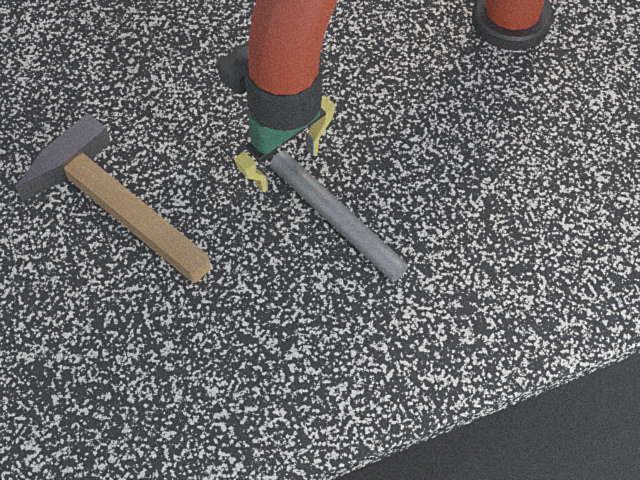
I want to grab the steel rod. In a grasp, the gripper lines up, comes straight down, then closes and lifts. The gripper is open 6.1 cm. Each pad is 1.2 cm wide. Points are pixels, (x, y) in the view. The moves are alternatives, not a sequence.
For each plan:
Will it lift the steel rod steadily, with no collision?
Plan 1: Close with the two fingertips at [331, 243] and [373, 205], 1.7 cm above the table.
No.
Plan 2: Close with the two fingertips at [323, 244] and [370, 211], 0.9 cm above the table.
Yes.
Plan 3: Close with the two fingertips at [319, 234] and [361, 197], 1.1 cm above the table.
Yes.
